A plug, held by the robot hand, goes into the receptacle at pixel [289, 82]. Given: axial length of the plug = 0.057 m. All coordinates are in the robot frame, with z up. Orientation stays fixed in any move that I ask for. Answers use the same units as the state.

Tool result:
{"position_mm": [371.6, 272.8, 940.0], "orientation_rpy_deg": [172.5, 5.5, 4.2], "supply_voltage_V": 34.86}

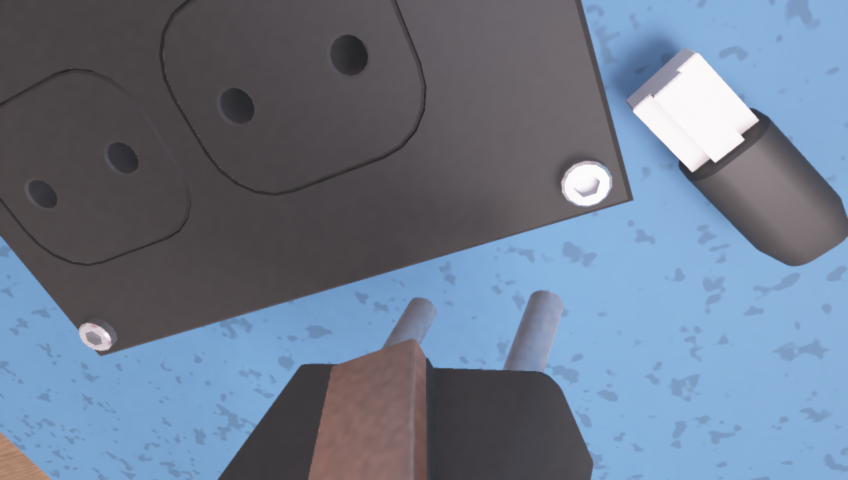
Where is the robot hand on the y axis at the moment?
272.8
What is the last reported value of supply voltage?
34.86 V
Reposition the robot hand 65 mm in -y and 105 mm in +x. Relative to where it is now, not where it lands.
[105.0, -65.0, 0.0]
